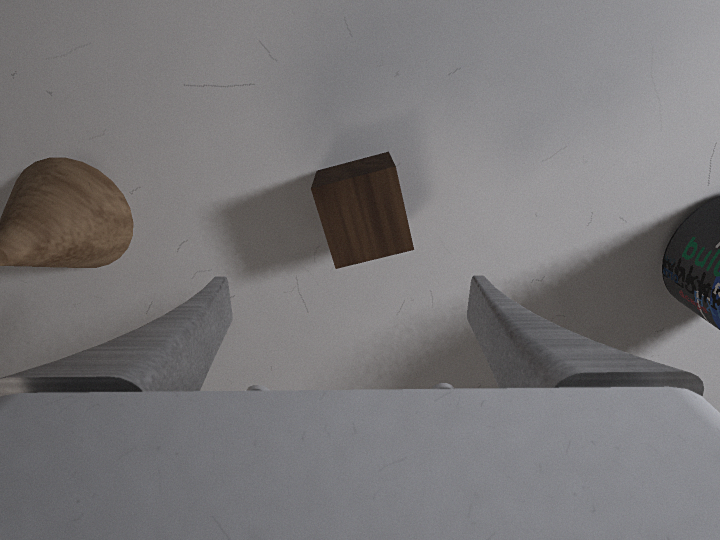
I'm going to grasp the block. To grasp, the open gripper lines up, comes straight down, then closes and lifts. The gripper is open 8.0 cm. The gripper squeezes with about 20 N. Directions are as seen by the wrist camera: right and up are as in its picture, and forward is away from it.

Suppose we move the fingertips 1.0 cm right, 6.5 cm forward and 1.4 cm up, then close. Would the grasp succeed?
No
